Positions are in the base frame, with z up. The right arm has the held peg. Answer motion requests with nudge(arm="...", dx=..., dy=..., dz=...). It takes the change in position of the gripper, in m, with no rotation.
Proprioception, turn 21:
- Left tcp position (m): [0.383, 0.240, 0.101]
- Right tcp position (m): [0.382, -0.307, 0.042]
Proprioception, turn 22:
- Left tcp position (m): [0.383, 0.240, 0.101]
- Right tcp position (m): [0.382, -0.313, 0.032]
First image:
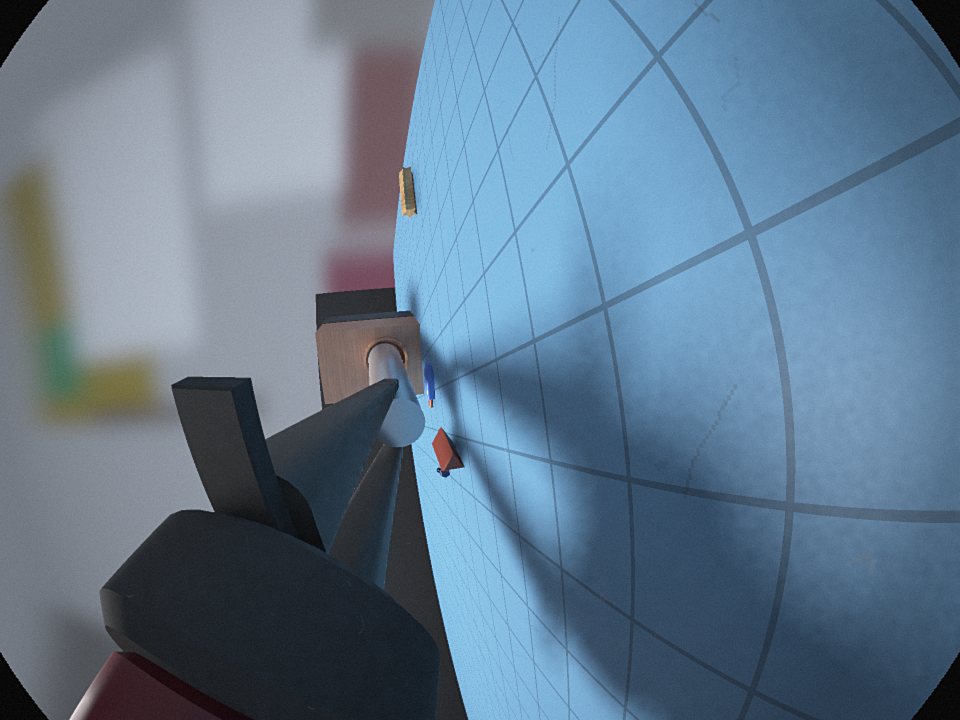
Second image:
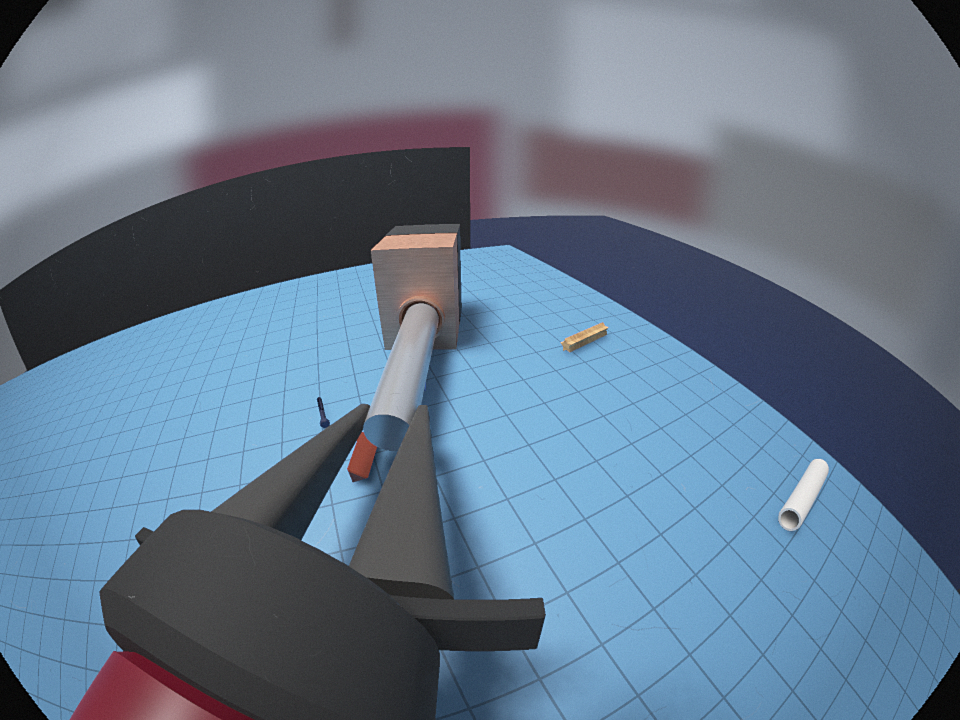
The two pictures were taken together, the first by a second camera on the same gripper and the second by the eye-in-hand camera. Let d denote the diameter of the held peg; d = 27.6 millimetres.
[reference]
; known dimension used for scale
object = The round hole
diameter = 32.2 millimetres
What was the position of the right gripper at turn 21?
[0.382, -0.307, 0.042]

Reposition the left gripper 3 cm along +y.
nudge(arm="left", dx=0.000, dy=0.030, dz=0.000)
